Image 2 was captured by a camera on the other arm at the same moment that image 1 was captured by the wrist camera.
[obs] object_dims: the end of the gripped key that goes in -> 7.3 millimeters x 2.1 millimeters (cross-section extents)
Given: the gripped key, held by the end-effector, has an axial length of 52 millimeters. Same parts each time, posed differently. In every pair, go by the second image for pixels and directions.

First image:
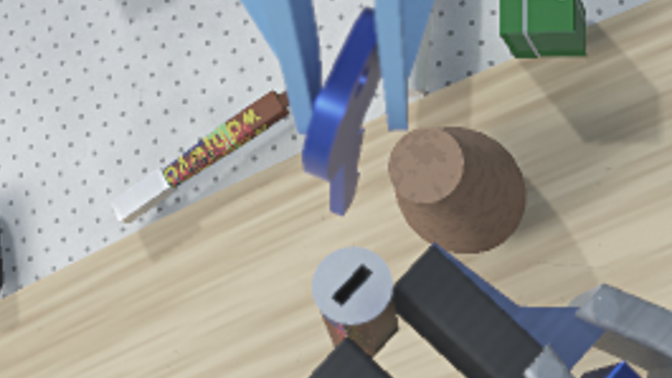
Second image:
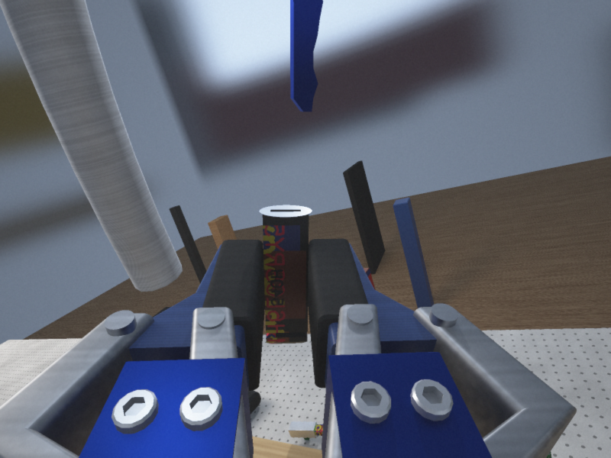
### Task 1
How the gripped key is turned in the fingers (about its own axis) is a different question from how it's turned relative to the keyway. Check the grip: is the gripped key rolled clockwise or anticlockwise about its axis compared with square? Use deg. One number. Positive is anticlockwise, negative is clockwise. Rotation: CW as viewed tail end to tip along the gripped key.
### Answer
-23
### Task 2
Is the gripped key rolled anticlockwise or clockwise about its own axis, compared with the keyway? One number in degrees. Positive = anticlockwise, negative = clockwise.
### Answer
19
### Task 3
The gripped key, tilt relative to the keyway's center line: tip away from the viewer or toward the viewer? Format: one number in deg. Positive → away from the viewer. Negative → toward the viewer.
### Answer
7
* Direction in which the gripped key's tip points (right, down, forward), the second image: [-0.01, 0.92, 0.40]

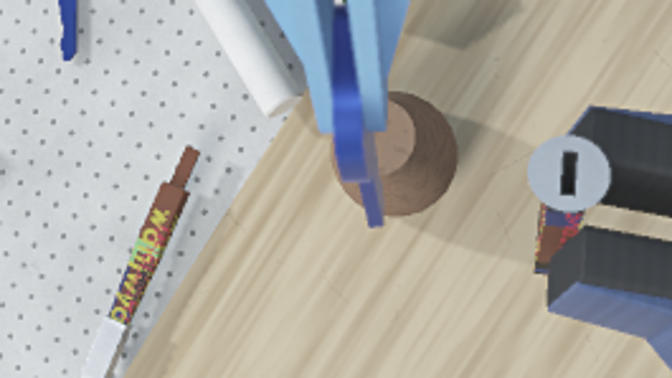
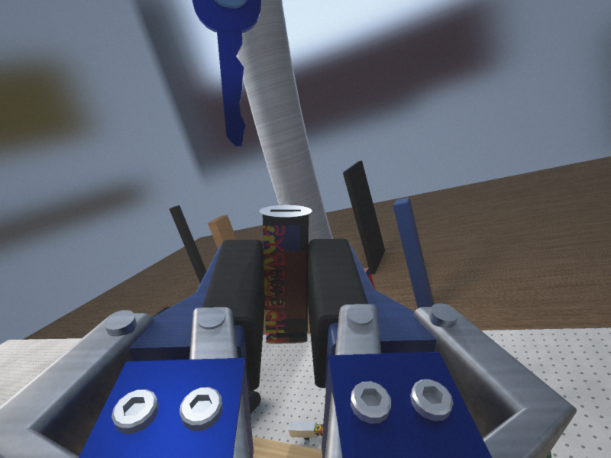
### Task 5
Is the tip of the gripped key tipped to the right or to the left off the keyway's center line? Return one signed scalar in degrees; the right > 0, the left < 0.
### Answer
2
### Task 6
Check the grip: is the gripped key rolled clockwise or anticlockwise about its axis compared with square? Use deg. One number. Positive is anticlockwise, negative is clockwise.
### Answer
0
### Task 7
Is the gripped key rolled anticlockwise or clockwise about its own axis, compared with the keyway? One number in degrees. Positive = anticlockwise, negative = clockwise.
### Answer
6
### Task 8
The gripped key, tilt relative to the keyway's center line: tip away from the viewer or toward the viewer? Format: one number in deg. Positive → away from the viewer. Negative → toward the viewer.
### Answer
0
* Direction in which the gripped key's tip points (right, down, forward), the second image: [0.03, 0.96, 0.28]

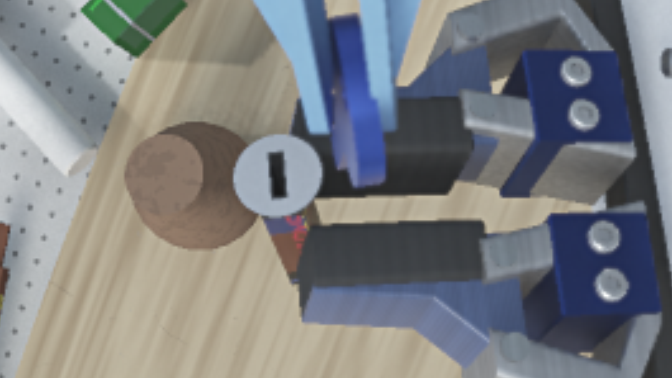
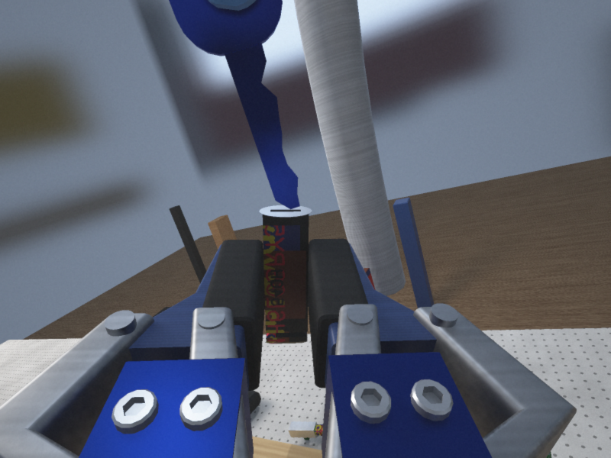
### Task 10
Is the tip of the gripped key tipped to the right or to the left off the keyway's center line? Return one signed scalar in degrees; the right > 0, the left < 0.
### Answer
17
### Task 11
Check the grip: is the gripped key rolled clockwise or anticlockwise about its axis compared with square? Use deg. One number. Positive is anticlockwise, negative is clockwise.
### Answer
9
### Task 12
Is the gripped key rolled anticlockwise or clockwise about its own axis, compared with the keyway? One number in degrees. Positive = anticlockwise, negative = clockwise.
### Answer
4
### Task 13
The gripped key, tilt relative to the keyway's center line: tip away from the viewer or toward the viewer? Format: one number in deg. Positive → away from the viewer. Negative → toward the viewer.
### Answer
6
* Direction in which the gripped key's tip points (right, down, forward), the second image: [0.28, 0.88, 0.38]

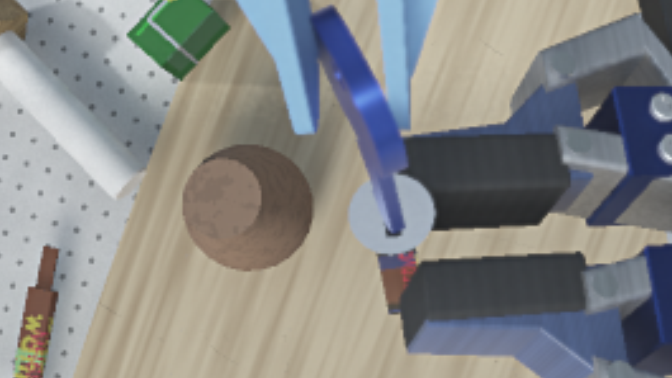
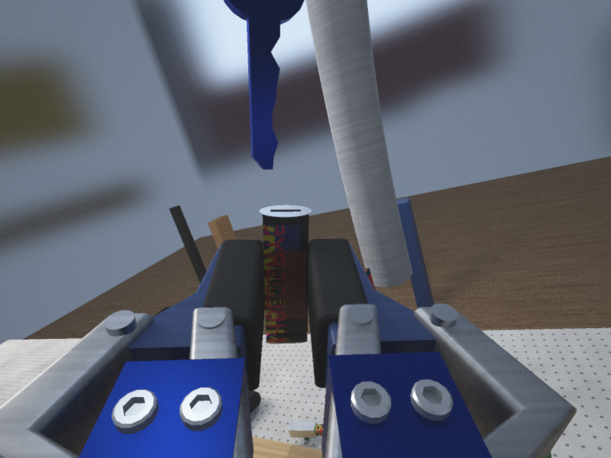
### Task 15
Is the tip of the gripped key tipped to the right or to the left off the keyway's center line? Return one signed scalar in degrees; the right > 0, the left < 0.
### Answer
0
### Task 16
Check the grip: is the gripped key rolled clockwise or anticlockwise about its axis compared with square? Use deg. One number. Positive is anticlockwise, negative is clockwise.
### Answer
26
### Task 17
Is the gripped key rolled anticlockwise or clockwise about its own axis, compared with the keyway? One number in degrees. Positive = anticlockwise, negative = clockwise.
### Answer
19
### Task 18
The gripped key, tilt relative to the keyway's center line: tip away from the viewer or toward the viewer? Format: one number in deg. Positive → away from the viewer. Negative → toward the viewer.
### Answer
-2
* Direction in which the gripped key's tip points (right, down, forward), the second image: [0.00, 0.97, 0.24]

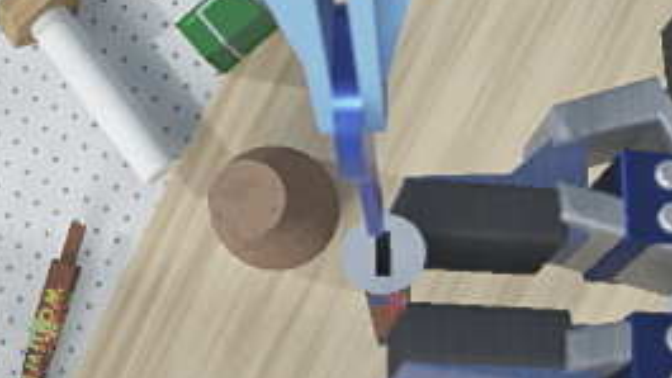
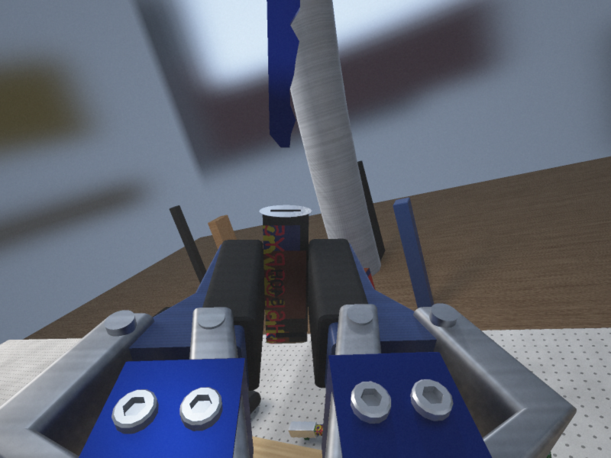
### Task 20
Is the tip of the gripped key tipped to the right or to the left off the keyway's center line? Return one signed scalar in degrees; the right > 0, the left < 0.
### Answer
0
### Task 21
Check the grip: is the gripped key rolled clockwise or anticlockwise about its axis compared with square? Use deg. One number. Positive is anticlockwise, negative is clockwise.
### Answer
0
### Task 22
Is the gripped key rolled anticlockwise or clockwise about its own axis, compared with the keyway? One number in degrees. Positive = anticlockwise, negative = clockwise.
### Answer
0
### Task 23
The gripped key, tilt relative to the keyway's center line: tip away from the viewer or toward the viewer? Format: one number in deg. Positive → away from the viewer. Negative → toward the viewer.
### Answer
0
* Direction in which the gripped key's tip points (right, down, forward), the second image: [-0.01, 0.96, 0.28]

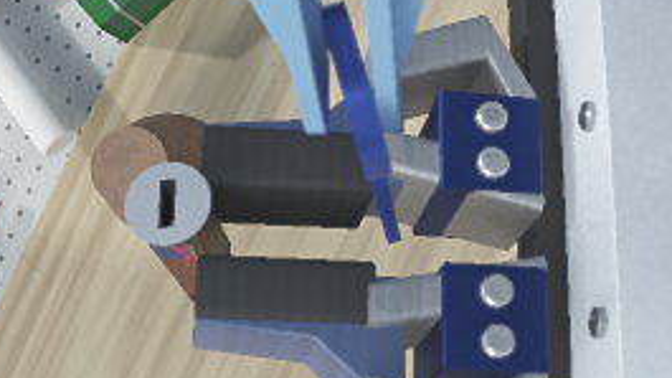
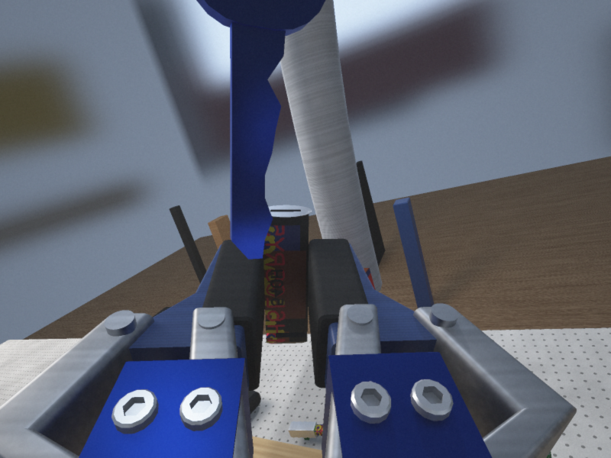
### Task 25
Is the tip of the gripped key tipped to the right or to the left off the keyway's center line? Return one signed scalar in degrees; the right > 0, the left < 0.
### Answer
-3
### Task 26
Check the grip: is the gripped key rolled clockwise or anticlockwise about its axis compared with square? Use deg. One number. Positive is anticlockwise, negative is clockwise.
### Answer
15
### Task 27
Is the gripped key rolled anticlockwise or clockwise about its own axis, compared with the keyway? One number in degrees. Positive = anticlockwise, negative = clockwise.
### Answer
15
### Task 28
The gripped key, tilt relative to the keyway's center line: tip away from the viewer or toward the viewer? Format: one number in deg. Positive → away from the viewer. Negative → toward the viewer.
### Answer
-2
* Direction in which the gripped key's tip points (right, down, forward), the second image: [-0.05, 0.97, 0.23]
